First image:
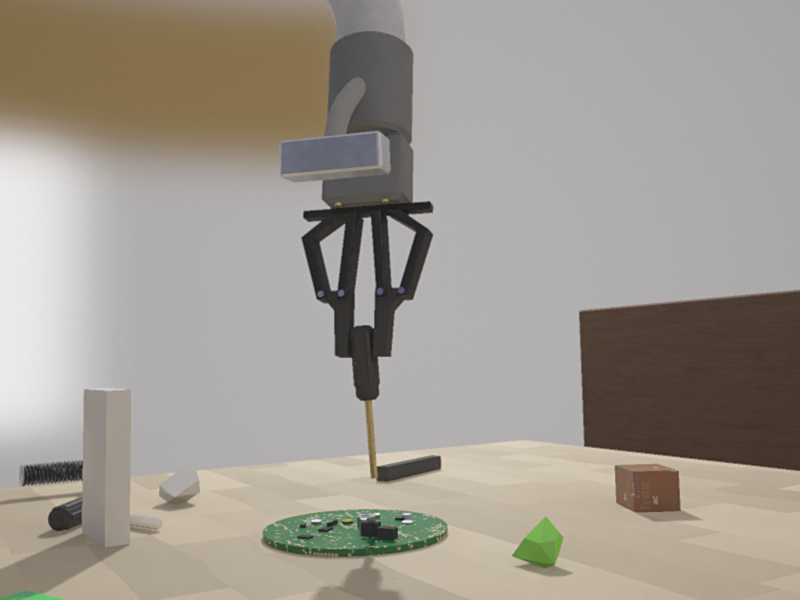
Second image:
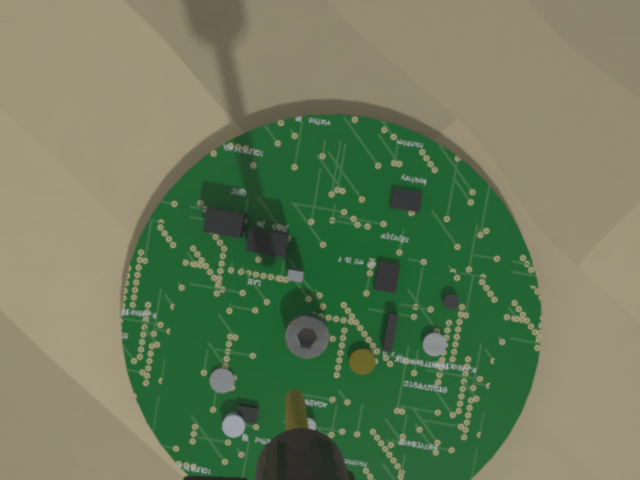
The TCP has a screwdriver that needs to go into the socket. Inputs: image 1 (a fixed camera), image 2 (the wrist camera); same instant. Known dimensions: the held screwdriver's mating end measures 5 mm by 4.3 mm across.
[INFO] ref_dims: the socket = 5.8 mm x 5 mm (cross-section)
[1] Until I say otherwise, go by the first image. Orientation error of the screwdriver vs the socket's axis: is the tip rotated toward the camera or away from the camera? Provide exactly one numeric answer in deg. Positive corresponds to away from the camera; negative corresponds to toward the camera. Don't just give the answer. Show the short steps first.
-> If it were straight, the screwdriver would be seen about 82° from end-on
It's seen about 82° from end-on
Its rear end leans 82 - 82 = 0°
So: 0
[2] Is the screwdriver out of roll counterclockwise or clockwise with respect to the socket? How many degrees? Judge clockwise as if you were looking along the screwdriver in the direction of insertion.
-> Counterclockwise, 8°
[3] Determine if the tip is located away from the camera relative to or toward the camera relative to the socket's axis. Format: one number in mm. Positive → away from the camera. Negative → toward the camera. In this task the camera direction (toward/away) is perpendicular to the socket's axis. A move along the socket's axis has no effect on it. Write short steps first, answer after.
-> Tip at (374, 478), socket at (366, 515)
Gap along the axis ≈ 22.6 mm
Pushed straight in, it lands at (374, 512)
Its miss has a component of 3.0 px away from the camera
Scale that way ≈ 0.3 px/mm
Offset = 3.0 / 0.3 = 10.0 mm
So: 10.0
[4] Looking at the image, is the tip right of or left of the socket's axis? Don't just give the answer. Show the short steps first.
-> Tip at (374, 478), socket at (366, 515)
Gap along the axis ≈ 22.6 mm
Pushed straight in, it lands at (374, 512)
Its miss has a component of 8.6 px right
Scale that way ≈ 1.51 px/mm
Offset = 8.6 / 1.51 = 5.7 mm
So: Right
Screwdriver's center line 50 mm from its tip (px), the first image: (368, 403)
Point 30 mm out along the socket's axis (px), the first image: (365, 469)
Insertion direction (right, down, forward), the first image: [0.02, 1.00, -0.08]
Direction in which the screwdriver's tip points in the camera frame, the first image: [0.08, 0.99, -0.08]
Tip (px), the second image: (294, 397)
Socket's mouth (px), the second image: (307, 337)
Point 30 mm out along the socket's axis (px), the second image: (304, 359)
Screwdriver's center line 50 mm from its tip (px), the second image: (300, 463)
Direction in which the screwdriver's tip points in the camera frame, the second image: [-0.05, -0.04, 1.00]
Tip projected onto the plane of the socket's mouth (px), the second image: (297, 377)
